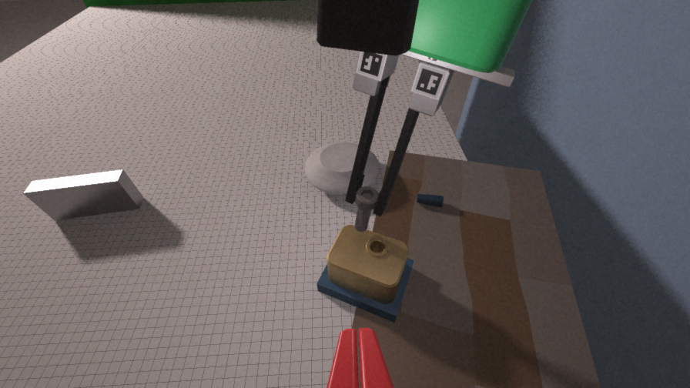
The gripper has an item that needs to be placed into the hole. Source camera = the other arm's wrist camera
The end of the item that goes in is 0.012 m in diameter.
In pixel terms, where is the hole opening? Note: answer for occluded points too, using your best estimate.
(377, 246)
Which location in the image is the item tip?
(360, 226)
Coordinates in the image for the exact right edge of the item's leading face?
(367, 227)
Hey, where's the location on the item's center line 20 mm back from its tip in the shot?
(363, 213)
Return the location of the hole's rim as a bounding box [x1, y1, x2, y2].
[370, 240, 384, 252]
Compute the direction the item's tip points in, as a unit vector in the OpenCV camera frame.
[-0.08, 0.64, 0.76]
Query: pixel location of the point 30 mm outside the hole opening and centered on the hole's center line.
(379, 226)
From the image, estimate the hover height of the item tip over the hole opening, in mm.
5.5
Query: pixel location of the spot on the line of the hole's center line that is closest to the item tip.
(377, 242)
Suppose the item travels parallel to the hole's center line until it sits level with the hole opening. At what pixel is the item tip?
(360, 230)
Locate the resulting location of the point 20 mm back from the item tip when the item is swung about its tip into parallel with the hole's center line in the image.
(361, 213)
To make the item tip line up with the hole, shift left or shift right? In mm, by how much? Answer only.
16.2 mm right
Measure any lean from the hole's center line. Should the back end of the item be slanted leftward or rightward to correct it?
It should be slanted leftward.
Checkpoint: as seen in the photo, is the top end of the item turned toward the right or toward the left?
right
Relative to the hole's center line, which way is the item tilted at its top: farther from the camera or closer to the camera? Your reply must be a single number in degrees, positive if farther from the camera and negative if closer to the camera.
-2.0
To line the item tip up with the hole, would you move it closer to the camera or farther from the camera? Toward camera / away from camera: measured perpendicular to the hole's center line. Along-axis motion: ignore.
closer
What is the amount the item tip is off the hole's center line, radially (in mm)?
22.6
